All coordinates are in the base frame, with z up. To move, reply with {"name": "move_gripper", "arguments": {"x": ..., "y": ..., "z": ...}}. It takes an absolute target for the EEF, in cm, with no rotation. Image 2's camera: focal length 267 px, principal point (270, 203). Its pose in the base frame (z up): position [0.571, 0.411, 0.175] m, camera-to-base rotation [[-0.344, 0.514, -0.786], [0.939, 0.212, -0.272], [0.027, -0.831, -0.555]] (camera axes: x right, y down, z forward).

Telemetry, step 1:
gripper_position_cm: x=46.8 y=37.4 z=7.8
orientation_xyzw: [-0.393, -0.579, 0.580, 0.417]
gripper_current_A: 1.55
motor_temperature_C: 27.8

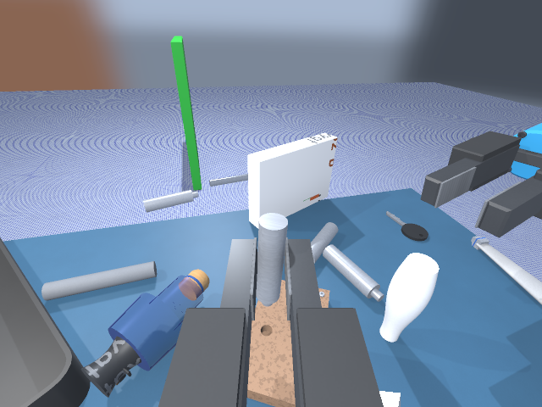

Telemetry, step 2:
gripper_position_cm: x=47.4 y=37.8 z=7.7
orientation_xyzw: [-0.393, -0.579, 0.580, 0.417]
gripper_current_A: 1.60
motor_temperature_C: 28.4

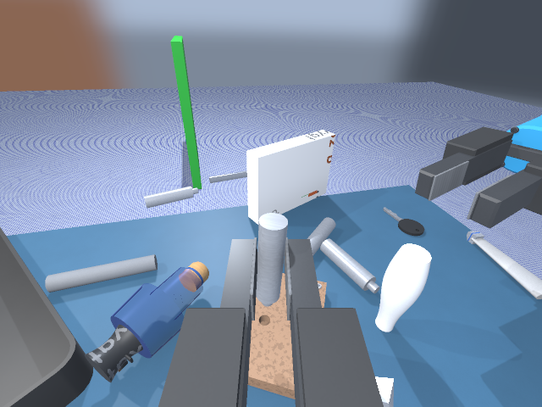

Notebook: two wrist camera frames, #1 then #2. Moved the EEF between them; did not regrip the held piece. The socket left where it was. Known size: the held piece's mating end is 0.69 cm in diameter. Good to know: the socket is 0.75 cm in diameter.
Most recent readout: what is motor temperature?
28.4 C
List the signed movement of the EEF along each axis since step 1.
x=0.6 y=0.4 z=-0.1
